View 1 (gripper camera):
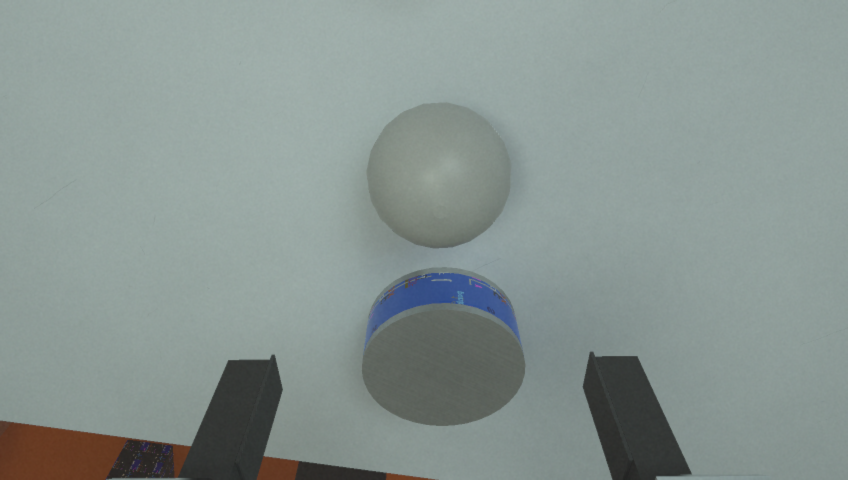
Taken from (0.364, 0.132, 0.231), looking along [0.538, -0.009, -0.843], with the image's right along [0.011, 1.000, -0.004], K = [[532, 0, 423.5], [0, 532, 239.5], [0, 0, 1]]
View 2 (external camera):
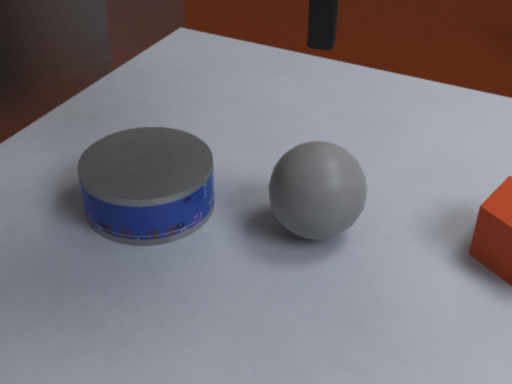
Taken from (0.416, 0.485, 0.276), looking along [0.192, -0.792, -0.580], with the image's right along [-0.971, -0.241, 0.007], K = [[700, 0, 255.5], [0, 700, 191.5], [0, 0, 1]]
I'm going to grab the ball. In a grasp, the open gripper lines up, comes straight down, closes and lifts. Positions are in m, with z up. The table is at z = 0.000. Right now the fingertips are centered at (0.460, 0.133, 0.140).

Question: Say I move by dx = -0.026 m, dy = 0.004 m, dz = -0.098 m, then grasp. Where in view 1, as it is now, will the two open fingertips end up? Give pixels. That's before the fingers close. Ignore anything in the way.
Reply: (341, 124) and (541, 121)

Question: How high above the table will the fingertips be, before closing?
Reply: 0.042 m

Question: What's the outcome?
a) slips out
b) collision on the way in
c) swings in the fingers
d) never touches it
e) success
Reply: a

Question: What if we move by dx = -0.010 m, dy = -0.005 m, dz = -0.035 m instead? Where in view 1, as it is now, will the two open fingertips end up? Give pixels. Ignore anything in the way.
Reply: (283, 256) and (541, 253)
